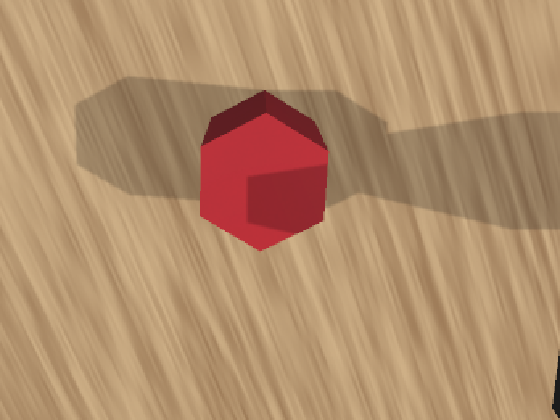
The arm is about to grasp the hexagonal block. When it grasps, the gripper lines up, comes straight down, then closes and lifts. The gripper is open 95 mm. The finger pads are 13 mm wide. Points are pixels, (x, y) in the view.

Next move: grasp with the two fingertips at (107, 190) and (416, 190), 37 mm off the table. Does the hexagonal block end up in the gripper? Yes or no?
Yes
